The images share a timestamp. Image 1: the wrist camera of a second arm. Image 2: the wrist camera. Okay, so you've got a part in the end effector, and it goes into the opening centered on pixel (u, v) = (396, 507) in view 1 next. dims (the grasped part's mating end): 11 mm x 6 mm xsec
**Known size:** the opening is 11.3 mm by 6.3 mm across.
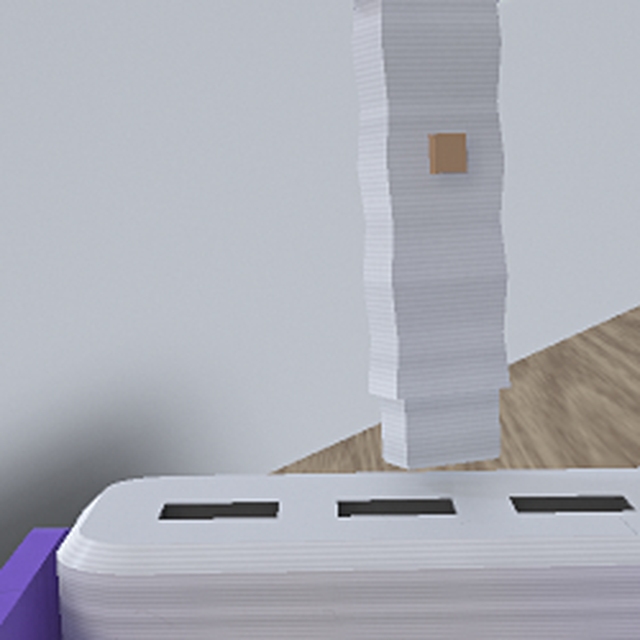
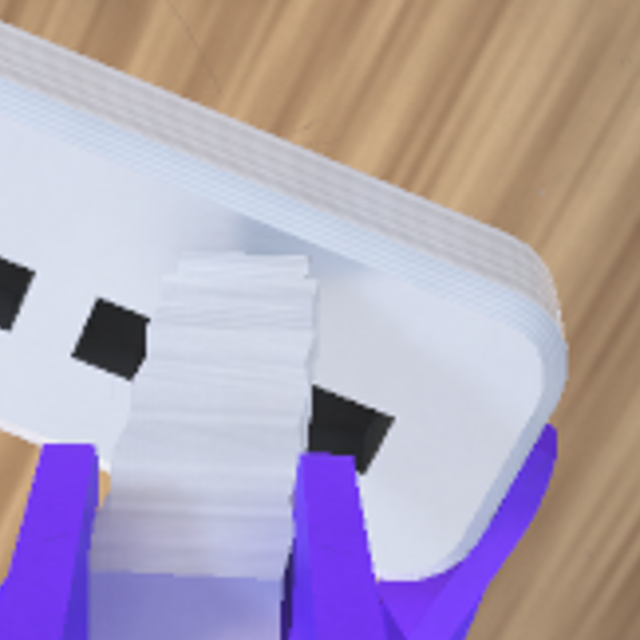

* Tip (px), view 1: (441,460)
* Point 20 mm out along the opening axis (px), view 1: (394,305)
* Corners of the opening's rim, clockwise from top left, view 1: (338,500), (450,498), (455,514), (339,516)
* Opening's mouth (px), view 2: (143,351)
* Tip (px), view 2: (245,284)
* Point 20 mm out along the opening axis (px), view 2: (122,454)
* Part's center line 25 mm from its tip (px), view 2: (224,399)
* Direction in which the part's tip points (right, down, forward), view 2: [0.11, -0.41, 0.90]
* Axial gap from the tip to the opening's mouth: 2.3 mm
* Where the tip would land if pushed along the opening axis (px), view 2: (246,274)
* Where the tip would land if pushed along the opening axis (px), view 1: (441,481)
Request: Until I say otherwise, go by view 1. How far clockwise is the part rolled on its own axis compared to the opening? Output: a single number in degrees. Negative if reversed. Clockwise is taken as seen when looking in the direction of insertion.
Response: -23
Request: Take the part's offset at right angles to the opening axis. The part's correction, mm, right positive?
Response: -4.7 mm
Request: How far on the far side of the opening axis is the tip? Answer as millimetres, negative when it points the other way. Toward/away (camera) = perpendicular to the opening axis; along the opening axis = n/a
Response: +11.1
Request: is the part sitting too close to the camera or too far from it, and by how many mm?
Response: too far from the camera, 11.1 mm
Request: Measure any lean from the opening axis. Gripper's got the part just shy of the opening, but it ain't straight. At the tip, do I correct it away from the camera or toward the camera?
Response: Away
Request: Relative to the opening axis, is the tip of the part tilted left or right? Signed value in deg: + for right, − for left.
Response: +2
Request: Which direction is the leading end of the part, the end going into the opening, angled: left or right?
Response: right
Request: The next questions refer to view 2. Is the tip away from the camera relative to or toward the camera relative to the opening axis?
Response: Toward
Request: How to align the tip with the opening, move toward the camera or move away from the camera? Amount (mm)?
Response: Away, 9.1 mm
